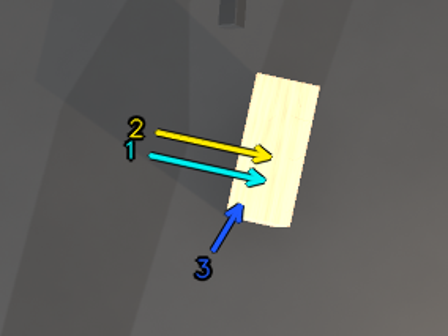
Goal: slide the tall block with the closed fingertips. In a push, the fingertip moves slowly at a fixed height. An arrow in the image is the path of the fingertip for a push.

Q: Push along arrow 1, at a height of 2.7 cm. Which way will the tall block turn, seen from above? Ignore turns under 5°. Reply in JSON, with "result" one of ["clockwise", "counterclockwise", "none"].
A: {"result": "counterclockwise"}
